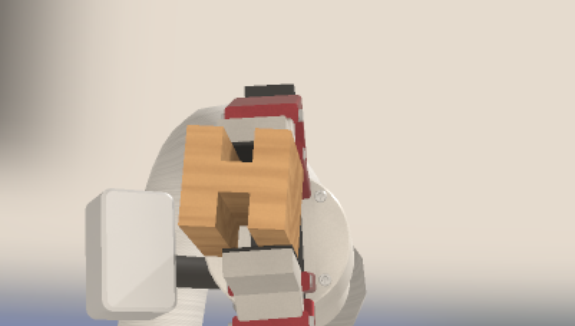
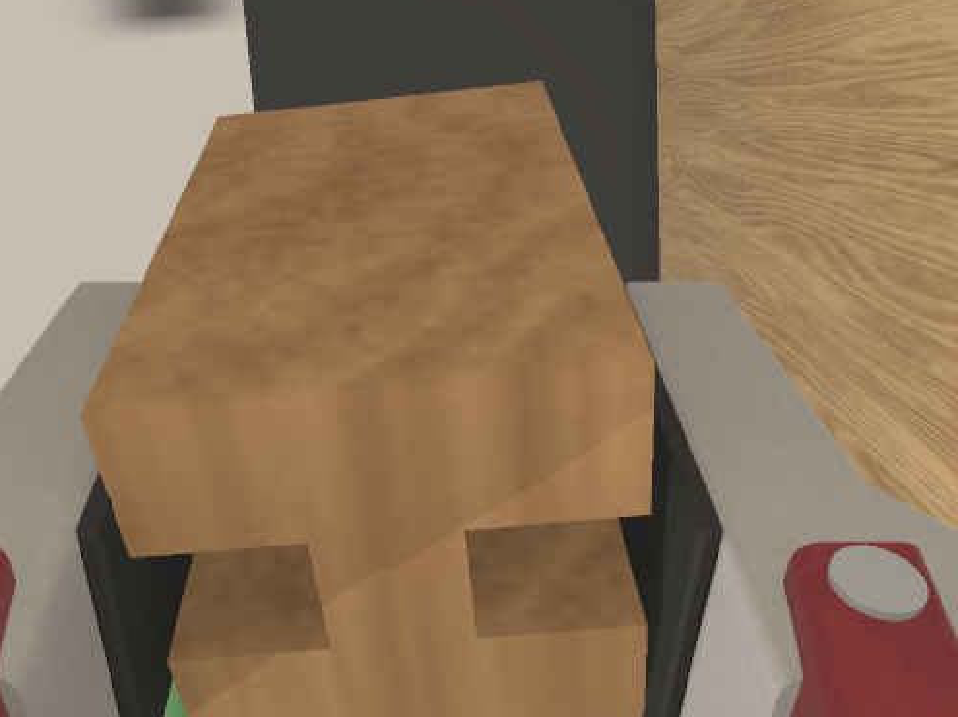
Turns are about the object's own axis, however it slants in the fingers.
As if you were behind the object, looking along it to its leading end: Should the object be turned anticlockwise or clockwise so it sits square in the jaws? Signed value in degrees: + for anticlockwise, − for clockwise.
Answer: -6
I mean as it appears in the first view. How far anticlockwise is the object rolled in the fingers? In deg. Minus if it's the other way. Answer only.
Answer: -6
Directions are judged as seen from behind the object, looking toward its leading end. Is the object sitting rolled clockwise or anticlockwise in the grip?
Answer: Anticlockwise
